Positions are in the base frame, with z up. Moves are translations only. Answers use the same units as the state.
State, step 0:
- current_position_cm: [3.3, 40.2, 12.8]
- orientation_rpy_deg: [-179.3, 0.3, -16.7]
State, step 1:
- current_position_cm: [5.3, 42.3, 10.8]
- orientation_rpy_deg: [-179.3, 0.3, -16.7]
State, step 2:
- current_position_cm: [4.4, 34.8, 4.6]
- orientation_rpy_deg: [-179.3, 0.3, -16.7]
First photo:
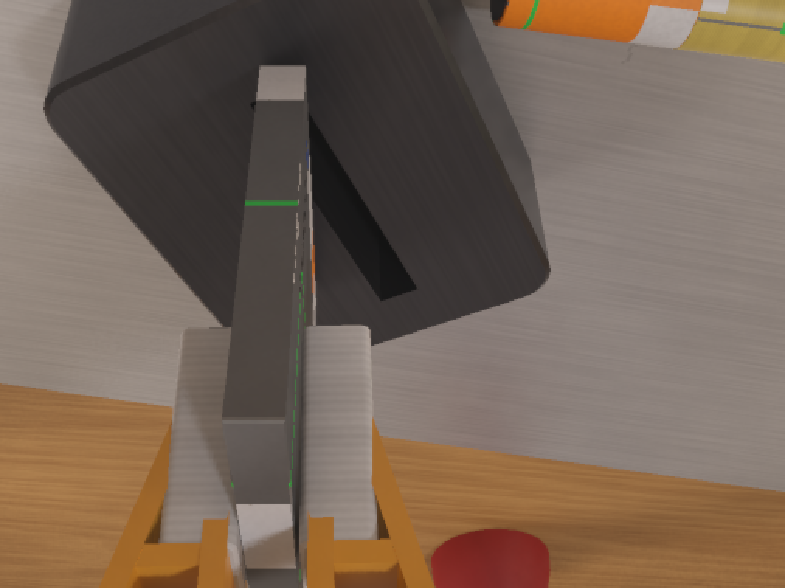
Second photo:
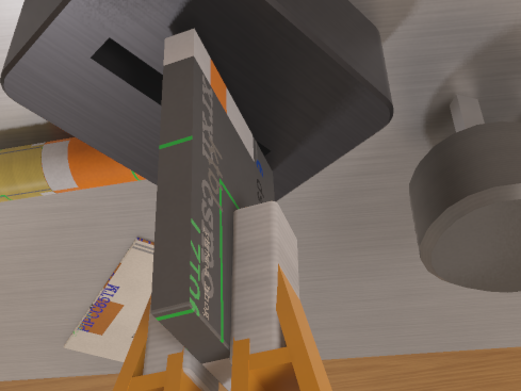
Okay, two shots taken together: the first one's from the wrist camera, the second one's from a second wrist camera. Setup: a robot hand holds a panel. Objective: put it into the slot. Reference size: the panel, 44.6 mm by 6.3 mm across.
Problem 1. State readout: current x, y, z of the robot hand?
[4.4, 34.8, 4.6]
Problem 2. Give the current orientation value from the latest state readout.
[-179.3, 0.3, -16.7]
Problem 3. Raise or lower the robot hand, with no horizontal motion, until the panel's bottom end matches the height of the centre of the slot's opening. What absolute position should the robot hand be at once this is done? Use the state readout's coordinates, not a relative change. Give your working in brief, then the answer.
Now at [4.4, 34.8, 4.6]
Move by [0.0, 0.0, -0.1]
x: 4.4 + 0.0 = 4.4
y: 34.8 + 0.0 = 34.8
z: 4.6 - 0.1 = 4.5
=> [4.4, 34.8, 4.5]
